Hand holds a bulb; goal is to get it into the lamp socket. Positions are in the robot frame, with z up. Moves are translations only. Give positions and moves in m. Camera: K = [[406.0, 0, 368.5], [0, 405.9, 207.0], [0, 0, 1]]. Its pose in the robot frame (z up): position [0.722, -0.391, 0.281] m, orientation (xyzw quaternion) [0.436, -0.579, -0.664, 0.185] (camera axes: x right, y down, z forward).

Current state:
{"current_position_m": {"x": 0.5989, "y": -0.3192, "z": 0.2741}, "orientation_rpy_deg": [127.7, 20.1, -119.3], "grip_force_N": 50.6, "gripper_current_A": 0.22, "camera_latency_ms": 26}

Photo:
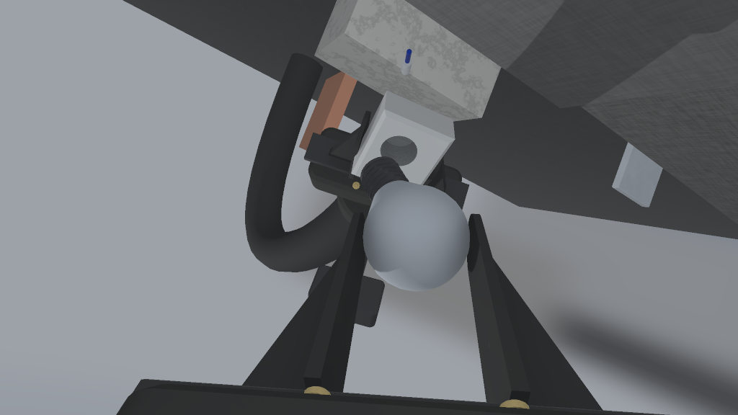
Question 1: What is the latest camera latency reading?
26 ms
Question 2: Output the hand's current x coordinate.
0.5989
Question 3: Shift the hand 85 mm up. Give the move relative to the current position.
{"x": 0.0000, "y": 0.0000, "z": 0.0850}
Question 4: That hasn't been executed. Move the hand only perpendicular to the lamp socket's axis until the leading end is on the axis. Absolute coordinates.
{"x": 0.5860, "y": -0.3222, "z": 0.2797}
